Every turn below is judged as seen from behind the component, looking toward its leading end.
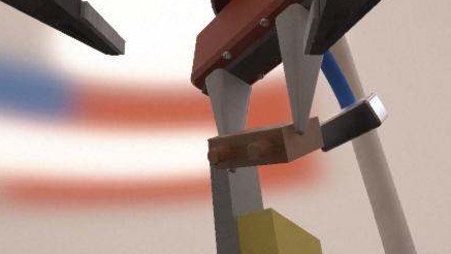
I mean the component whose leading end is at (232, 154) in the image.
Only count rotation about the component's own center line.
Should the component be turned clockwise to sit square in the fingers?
yes
